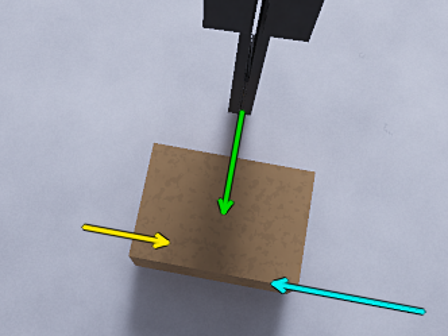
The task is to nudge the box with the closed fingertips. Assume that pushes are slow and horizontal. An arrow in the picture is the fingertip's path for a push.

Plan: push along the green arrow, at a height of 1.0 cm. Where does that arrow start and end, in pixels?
From (242, 112) to (223, 211)

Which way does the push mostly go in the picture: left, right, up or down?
down

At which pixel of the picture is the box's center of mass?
(222, 220)

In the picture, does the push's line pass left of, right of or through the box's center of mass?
Through it

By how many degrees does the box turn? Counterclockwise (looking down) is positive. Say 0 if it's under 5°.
0
